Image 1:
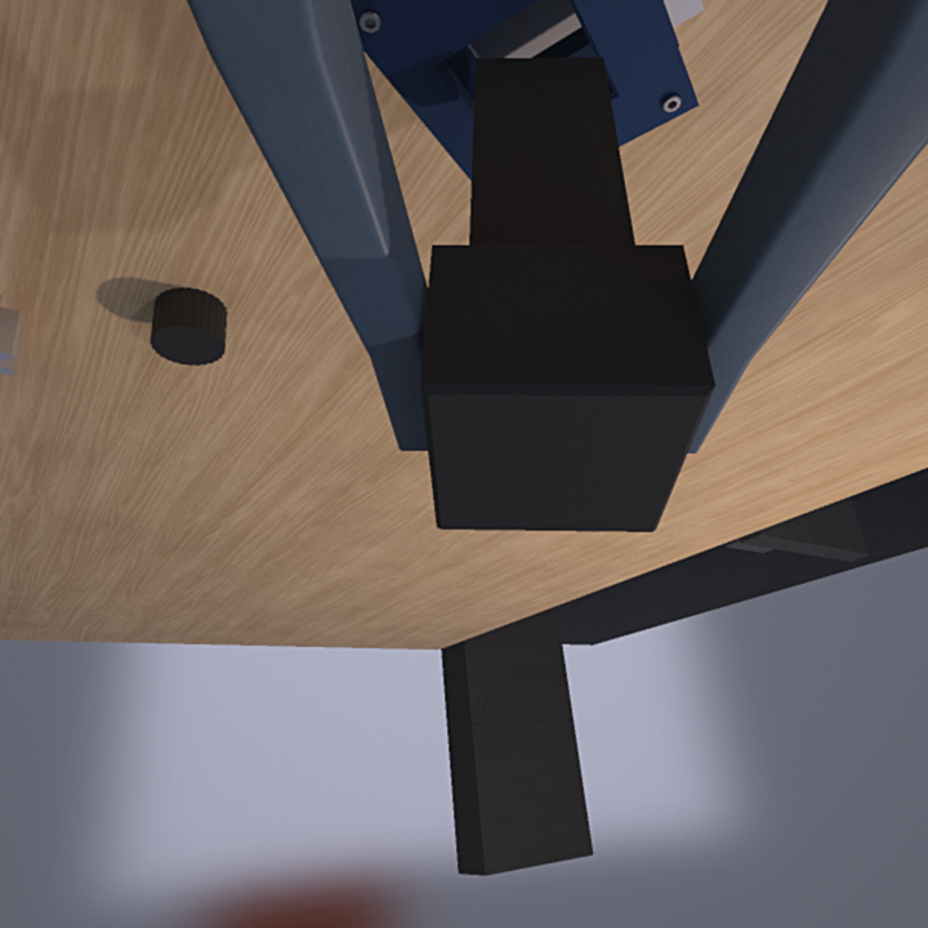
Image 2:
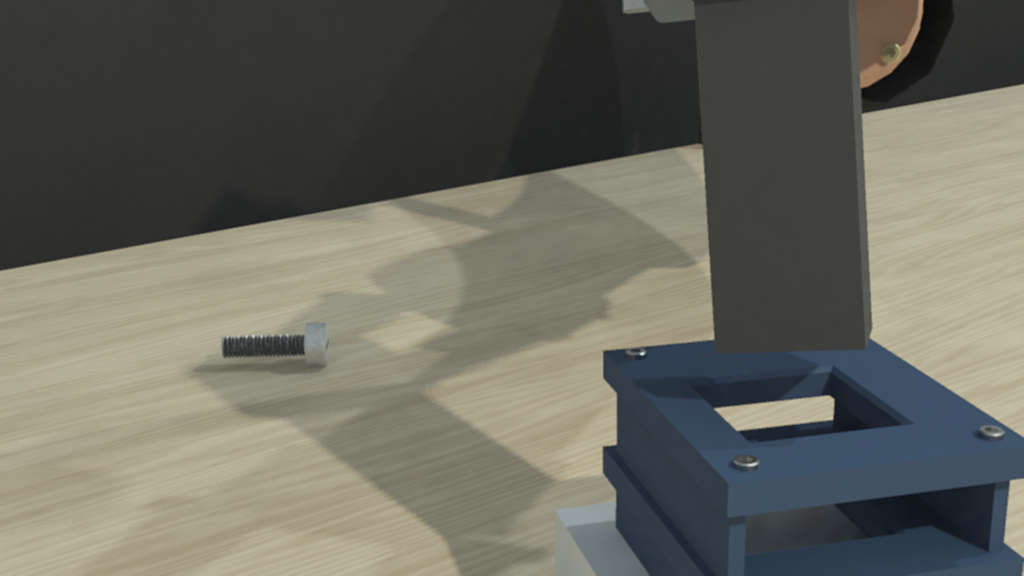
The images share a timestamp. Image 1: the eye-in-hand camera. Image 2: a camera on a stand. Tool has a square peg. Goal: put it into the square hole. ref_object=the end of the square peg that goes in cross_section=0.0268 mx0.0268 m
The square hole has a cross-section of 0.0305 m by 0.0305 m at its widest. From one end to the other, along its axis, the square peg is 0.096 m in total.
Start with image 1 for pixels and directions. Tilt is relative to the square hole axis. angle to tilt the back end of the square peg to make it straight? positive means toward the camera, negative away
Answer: -11°
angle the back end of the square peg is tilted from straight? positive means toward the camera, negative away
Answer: +11°
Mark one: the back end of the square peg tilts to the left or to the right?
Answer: left
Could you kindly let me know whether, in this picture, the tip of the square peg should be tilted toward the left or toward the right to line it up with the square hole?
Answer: The tip should be tilted toward the left.
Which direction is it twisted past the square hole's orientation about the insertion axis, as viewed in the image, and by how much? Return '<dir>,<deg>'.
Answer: clockwise,31
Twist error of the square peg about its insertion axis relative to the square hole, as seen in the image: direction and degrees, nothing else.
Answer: clockwise 31°
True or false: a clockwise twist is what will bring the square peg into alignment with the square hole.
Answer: False
